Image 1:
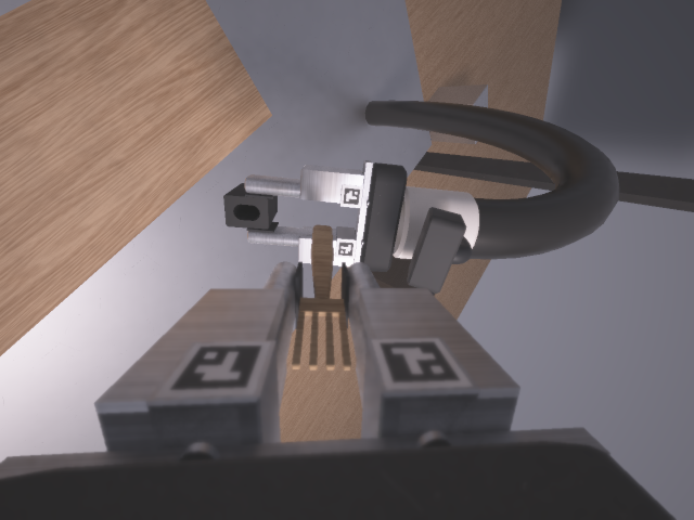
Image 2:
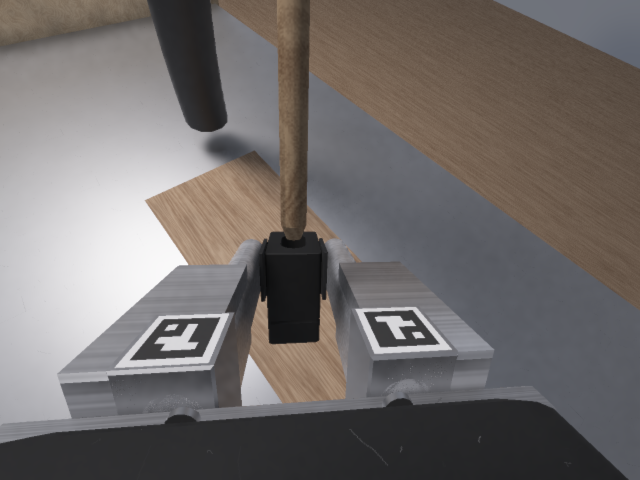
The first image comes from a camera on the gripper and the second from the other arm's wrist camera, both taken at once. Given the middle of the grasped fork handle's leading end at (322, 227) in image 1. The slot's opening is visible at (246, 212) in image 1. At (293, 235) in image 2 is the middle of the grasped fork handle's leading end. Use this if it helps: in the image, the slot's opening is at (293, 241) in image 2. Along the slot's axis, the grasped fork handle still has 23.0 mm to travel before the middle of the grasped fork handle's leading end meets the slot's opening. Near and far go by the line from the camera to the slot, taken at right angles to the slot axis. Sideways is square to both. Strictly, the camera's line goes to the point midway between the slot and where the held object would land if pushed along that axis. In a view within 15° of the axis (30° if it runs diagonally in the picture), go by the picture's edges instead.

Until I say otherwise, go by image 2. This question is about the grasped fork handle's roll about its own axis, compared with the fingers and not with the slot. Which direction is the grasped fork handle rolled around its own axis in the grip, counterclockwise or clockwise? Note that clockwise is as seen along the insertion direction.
clockwise
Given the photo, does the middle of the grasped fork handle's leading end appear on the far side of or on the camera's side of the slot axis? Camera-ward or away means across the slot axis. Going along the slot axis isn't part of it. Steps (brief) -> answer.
Image 2: leading end at (293, 235), slot at (293, 241)
Image 1: leading end at (322, 227), slot at (246, 212)
Let g be the gap along the axis, d the offset away from image 2's camera, and s the offset to the right in image 2
s ≈ 0.1 mm
In image 2 it looks 1.6 mm out along the axis: 0.94 g + 0.33 d = 1.6
In image 1 it looks 46.8 mm across the axis (right is positive): -0.77 d - 0.64 s = 46.8
Solving: g = 23.1 mm, d = -60.9 mm
=> camera's side
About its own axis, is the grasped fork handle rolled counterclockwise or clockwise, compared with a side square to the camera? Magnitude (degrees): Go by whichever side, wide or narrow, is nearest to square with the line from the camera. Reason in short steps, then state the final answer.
Across its leading end, its midline runs from (286, 235) to (300, 235)
Square to the camera, that would run from (286, 235) to (300, 235)
So it's rolled about 0°
=> 0°
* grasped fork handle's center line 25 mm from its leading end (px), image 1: (322, 239)
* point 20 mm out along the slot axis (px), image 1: (240, 220)
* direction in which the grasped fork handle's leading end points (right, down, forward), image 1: [-0.08, -0.43, 0.90]
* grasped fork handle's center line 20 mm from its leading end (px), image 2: (293, 155)
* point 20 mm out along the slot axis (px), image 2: (293, 202)
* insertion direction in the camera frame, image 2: [-0.03, 0.94, 0.33]
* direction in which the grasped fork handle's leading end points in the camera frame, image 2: [-0.03, 0.95, 0.33]
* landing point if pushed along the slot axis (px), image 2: (294, 309)
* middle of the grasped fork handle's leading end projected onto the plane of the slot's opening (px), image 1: (322, 218)
